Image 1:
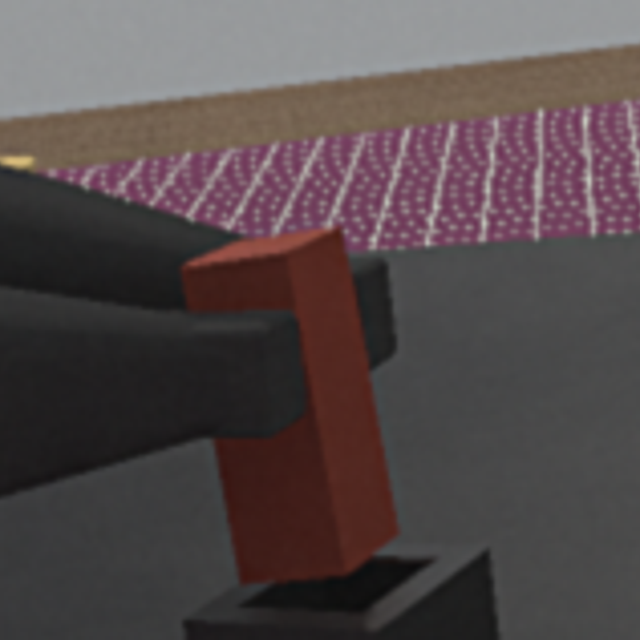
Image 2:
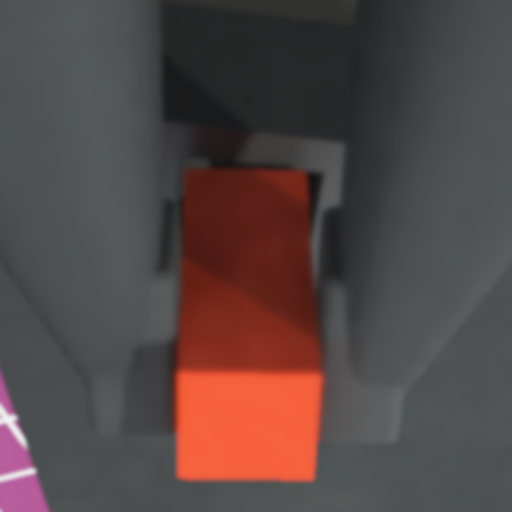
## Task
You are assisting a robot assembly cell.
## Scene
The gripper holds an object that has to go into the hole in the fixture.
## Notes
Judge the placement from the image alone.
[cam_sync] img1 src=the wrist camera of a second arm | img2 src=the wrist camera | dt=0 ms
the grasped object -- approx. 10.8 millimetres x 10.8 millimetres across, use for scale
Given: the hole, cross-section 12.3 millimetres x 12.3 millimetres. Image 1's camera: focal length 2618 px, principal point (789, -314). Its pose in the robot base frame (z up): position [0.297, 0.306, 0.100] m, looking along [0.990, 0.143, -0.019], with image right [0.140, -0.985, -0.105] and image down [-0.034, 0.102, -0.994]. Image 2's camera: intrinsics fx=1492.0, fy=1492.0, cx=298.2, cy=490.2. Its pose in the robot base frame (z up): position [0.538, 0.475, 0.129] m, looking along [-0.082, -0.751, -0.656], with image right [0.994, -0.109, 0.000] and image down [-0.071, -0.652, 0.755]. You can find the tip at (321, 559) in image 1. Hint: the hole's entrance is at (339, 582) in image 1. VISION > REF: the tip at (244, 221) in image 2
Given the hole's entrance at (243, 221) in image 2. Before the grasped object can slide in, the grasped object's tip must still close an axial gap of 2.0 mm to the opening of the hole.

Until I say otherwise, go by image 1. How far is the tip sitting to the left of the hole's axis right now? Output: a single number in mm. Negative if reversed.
+1.4

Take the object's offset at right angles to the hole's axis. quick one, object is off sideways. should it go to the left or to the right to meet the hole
to the right

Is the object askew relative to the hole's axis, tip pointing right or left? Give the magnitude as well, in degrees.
4.2 deg right

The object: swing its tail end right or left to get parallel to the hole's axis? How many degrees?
4.2 deg right

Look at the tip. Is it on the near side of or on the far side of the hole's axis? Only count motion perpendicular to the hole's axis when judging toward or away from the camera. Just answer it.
Far side

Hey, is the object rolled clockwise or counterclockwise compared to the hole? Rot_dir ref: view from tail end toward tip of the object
Counterclockwise

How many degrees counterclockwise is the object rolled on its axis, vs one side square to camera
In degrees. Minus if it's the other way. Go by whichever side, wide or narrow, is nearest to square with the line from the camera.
-30.6

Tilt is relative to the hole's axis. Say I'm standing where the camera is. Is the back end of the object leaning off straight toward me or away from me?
Away
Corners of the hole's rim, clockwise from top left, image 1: (243, 604), (319, 554), (432, 559), (361, 611)
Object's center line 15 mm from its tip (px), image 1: (290, 396)
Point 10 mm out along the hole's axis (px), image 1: (327, 473)
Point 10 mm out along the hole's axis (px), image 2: (240, 293)
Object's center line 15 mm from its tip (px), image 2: (245, 320)
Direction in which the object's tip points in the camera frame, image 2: [-0.04, -0.69, 0.73]
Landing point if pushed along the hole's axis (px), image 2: (244, 207)
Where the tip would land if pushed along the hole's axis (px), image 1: (323, 581)

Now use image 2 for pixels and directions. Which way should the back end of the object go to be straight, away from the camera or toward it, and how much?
Away from the camera, 5.8 degrees.

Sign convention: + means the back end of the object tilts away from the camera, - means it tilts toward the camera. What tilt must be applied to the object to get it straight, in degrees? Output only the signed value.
+5.8
